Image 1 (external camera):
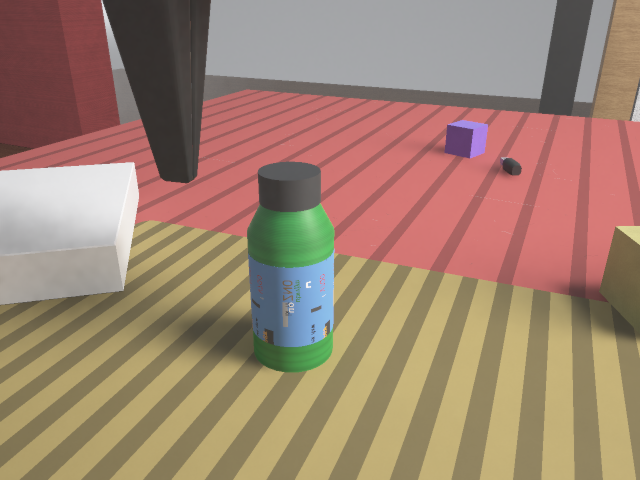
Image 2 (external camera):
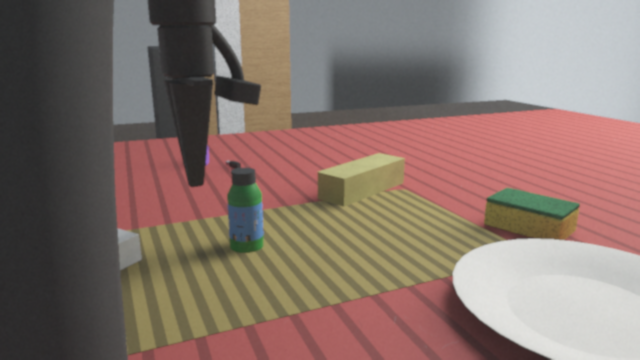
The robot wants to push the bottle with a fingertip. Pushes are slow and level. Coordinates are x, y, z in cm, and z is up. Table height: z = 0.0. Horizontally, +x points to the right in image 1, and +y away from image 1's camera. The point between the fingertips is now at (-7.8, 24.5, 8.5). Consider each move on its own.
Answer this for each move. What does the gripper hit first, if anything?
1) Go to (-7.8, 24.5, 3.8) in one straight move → Nothing
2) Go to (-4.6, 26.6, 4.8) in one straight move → Nothing
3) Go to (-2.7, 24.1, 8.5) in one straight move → The bottle
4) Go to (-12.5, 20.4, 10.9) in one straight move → Nothing
